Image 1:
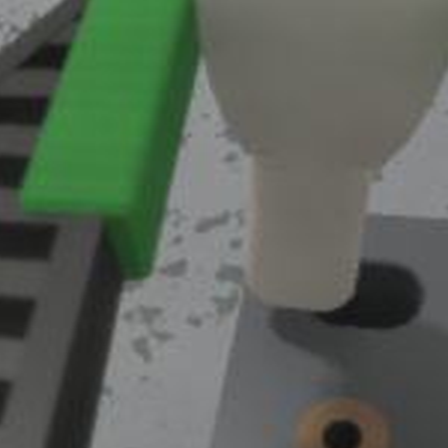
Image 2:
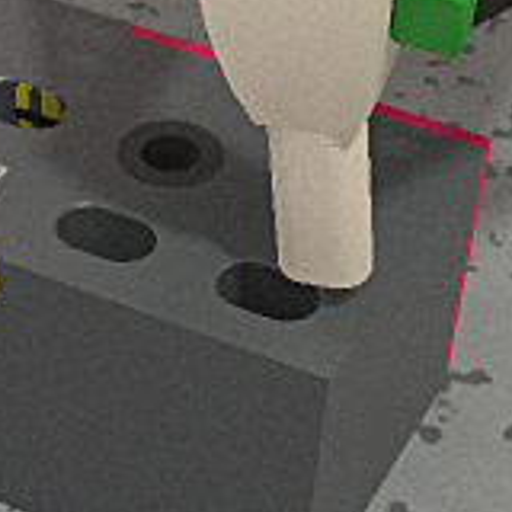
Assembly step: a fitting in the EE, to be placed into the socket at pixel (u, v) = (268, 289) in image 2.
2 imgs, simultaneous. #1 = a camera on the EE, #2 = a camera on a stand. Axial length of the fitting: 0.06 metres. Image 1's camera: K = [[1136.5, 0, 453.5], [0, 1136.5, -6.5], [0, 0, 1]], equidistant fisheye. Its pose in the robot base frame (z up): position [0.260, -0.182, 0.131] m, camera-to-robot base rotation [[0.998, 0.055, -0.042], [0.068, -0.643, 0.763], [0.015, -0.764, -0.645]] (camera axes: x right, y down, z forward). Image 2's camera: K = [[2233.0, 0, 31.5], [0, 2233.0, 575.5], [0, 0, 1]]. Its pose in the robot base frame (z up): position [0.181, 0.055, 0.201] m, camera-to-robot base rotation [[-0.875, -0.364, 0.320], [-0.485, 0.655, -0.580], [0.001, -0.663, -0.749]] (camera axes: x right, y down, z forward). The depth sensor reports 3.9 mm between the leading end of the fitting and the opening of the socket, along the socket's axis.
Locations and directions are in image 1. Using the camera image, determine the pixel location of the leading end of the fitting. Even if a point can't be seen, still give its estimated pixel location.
(300, 282)

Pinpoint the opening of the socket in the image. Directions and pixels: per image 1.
(363, 292)

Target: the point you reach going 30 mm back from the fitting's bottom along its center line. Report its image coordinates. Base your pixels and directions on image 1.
(325, 42)

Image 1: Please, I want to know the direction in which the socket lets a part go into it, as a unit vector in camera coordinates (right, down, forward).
[-0.02, 0.76, 0.65]

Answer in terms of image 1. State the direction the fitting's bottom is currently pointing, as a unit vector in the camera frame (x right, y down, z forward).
[-0.16, 0.78, 0.61]

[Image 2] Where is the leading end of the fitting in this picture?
(326, 267)

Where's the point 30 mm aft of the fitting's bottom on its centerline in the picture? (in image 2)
(311, 29)

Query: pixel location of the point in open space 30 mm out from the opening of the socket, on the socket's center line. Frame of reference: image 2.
(292, 59)

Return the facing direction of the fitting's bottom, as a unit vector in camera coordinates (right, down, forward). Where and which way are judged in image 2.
[0.14, 0.68, 0.72]

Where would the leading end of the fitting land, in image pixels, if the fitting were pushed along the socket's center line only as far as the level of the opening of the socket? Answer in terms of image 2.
(322, 294)

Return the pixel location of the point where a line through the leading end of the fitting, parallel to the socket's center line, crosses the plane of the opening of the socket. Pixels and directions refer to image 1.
(303, 305)

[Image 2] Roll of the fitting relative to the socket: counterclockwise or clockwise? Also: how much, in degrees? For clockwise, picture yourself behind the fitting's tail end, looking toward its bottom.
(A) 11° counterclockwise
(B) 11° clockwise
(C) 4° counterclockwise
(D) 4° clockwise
C

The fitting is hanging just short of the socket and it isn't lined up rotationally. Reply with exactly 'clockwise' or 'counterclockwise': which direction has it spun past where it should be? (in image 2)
counterclockwise

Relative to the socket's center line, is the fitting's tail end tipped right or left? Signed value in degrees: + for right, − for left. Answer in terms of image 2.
-9

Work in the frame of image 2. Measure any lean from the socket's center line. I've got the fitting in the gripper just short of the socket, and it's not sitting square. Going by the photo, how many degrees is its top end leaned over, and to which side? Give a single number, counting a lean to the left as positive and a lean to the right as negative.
9°

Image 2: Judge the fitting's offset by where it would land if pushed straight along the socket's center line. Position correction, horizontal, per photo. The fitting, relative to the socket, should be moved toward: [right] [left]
Left

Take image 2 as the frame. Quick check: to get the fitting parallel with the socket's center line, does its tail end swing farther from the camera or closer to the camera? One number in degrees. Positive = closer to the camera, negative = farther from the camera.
0

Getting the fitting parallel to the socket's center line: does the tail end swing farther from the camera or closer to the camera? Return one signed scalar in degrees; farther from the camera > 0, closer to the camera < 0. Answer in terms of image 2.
0
